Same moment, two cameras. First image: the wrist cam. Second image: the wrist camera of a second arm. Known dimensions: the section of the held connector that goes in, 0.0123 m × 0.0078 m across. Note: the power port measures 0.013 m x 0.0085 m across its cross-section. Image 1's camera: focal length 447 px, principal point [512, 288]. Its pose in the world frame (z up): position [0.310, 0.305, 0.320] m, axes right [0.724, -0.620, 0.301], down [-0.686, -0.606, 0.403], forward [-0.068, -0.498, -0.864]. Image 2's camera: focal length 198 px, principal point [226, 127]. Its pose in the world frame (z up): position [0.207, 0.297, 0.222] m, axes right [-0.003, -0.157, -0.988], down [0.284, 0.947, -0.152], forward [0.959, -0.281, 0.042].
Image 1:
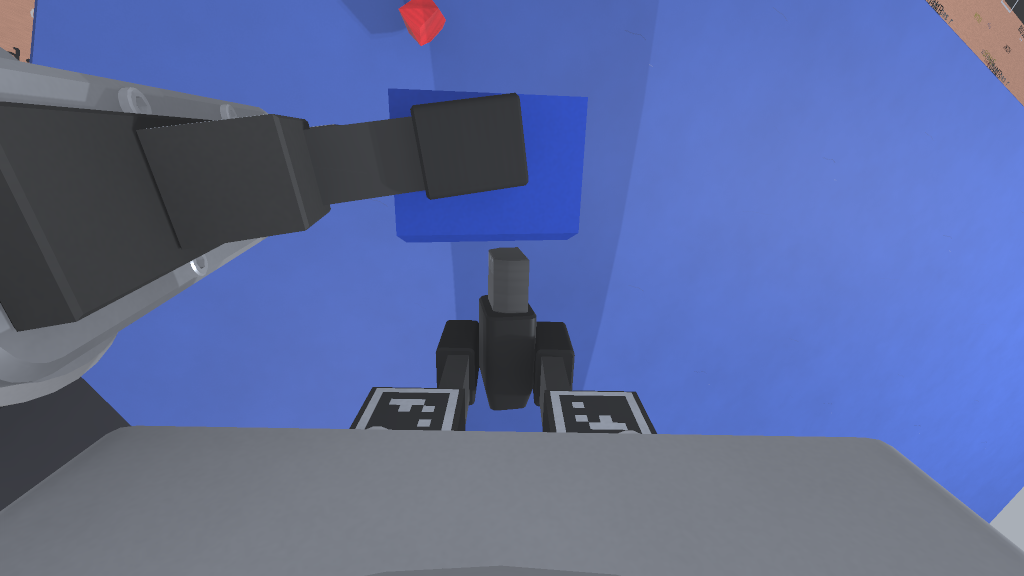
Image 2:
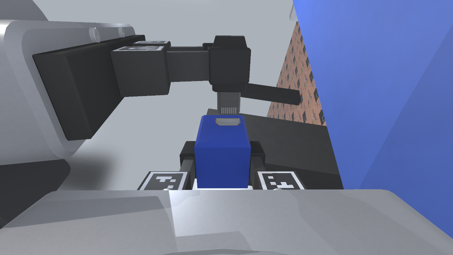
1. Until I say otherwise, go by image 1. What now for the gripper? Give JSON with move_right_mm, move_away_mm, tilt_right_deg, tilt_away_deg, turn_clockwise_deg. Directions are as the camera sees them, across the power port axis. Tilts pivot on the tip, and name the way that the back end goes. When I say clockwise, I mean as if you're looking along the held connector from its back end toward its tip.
{"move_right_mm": 0.2, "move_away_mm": -0.2, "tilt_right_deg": 0, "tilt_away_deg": 0, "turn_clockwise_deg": 0}
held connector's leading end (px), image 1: [507, 253]
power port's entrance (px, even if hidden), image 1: [508, 227]
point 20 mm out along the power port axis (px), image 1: [507, 309]
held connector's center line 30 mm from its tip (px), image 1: [505, 368]
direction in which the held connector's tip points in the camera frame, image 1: [0.02, -0.95, -0.31]
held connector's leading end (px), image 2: [228, 111]
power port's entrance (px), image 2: [228, 121]
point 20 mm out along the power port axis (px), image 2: [228, 86]
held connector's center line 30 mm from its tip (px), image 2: [229, 53]
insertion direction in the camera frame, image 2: [-0.01, 0.89, 0.46]
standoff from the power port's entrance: 0.61 cm
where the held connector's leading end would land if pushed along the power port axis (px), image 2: [228, 121]
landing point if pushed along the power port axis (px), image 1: [508, 227]
